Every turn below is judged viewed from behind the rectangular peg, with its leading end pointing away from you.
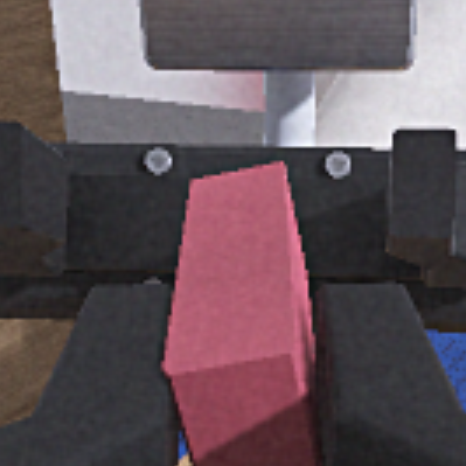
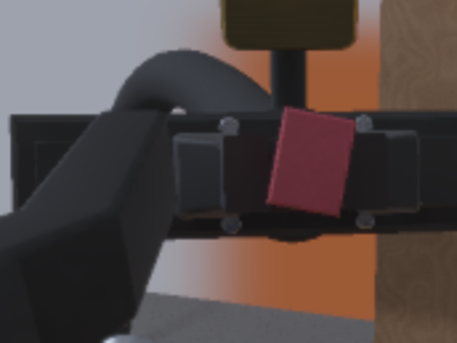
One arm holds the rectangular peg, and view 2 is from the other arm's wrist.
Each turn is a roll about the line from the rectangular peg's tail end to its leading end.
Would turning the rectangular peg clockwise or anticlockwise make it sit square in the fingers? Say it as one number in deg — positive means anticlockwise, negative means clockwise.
-12
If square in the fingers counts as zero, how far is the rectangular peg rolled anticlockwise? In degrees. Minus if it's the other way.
12
